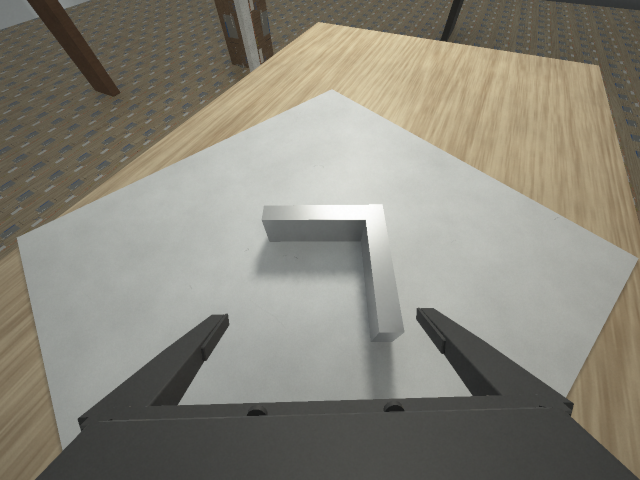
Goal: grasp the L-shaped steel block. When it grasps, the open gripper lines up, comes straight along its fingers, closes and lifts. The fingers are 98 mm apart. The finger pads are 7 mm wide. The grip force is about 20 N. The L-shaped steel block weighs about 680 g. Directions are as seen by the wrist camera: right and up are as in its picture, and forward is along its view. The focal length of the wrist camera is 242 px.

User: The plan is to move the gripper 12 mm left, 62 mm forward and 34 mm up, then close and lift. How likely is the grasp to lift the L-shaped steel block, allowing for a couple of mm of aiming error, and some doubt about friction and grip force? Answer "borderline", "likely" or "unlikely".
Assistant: unlikely

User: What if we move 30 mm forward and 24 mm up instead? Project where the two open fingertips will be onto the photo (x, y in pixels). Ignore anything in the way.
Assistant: (246, 267) and (397, 262)
